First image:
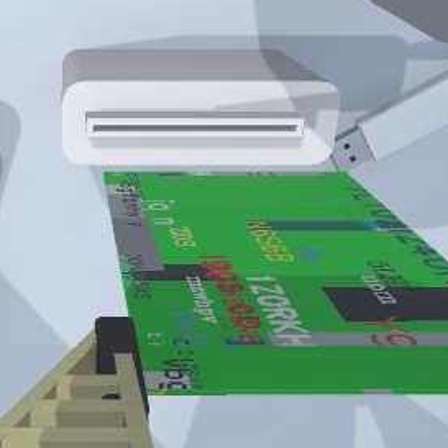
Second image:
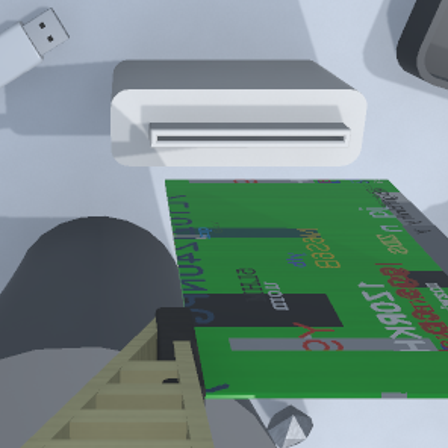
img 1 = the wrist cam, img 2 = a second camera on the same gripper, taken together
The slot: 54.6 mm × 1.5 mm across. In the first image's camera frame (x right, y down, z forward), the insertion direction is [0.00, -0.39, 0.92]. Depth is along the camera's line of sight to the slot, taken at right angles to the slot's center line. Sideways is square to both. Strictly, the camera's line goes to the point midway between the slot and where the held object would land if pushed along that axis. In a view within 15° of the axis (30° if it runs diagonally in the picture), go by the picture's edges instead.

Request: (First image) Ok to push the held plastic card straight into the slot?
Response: Yes. It's lined up and straight, so guide it straight in.
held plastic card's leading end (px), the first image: (224, 173)
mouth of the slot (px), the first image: (195, 128)
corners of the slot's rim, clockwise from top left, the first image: (97, 126), (294, 126), (293, 131), (97, 131)
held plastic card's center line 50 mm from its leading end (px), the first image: (285, 267)
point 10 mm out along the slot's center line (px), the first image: (201, 139)
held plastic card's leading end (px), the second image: (275, 180)
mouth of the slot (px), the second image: (250, 138)
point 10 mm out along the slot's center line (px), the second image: (256, 148)
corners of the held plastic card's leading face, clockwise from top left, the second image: (170, 179), (381, 179), (381, 182), (170, 182)
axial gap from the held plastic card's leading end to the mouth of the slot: 38 mm
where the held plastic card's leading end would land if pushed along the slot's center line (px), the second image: (249, 138)
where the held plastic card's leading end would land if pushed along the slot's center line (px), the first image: (196, 128)
